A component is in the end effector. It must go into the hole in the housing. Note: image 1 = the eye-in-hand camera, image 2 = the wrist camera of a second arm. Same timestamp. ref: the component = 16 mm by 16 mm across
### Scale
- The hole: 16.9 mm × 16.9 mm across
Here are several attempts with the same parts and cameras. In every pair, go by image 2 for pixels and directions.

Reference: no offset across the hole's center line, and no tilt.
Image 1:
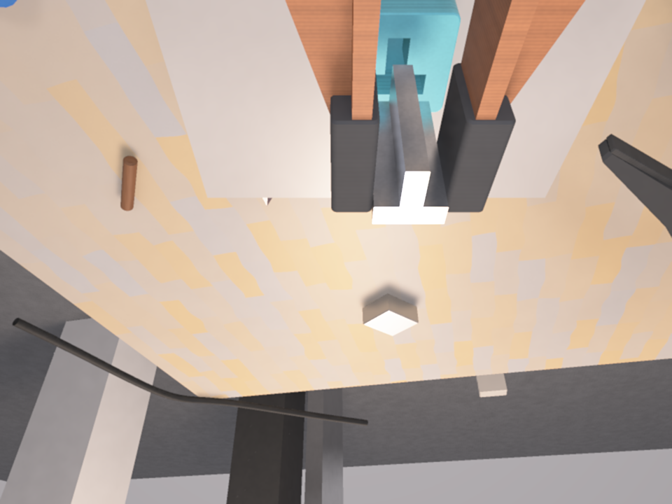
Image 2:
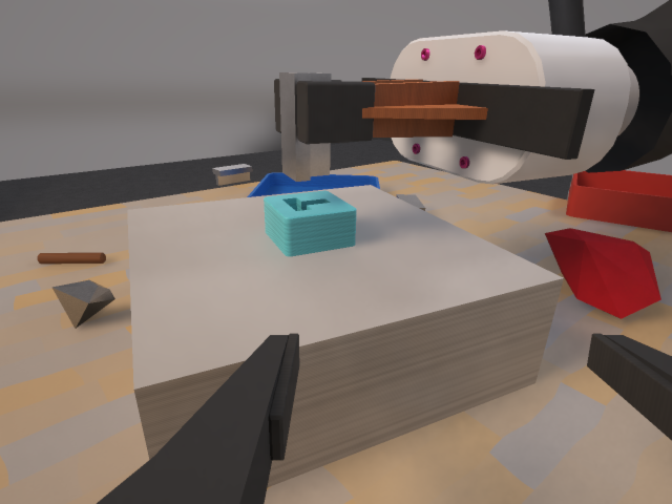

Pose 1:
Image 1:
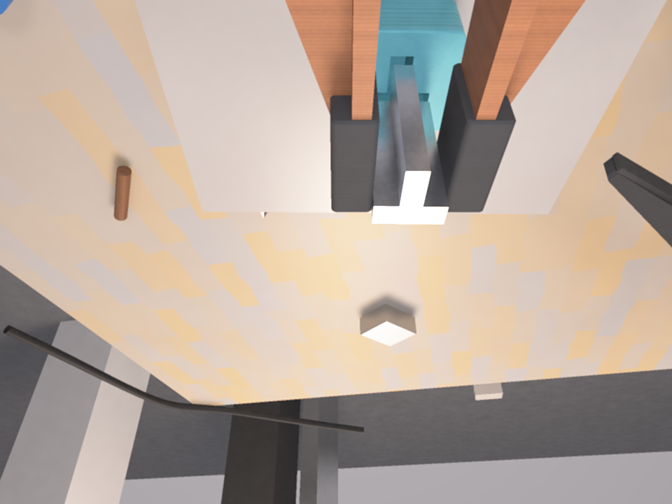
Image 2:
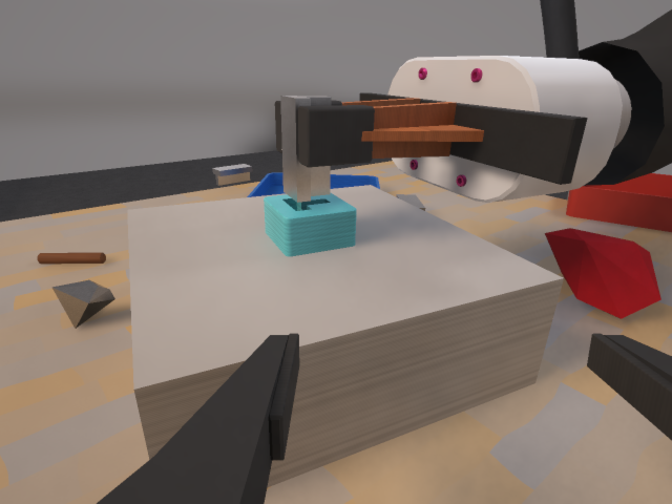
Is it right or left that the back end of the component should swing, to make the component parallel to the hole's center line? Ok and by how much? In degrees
0°

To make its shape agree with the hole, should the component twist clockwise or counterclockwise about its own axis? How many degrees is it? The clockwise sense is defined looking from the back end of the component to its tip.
0°

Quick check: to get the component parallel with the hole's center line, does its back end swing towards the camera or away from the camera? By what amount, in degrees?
0°

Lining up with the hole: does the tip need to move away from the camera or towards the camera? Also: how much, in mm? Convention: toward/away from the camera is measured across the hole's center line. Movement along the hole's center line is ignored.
0 mm
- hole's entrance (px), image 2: x=308, y=202
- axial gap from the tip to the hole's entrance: 3 mm
